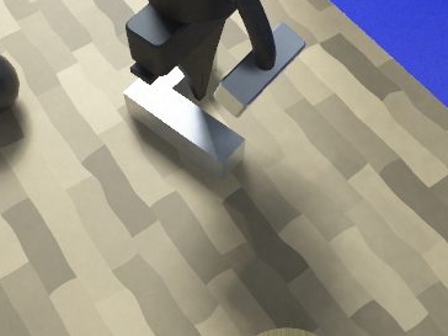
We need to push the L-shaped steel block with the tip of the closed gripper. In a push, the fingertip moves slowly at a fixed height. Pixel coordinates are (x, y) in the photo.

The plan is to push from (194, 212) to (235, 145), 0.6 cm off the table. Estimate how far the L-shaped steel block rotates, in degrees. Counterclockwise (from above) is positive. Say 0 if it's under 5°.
27
